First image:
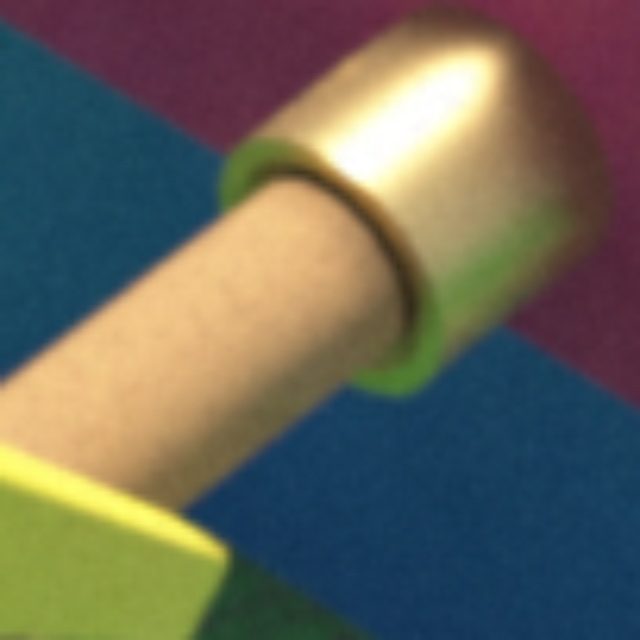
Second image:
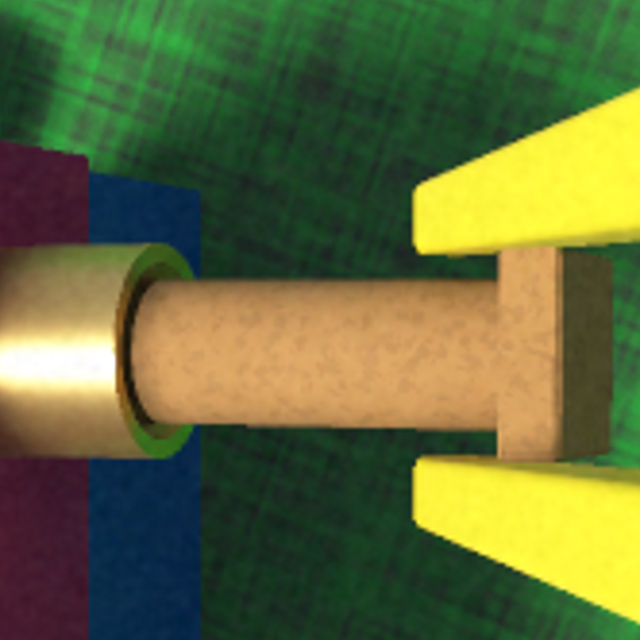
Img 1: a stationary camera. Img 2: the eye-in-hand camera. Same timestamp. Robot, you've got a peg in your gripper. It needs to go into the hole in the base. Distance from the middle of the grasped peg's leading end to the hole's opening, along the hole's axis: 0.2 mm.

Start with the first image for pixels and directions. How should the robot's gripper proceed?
It's lined up and straight, so push it straight in.
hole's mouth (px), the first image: (330, 266)
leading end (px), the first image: (328, 268)
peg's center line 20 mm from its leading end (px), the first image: (95, 446)
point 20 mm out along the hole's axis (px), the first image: (100, 447)
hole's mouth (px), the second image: (162, 351)
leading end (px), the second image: (164, 351)
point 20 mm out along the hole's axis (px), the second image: (388, 350)
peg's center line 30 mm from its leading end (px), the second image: (509, 354)
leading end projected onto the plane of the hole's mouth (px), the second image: (162, 351)
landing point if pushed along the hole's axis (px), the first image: (330, 266)
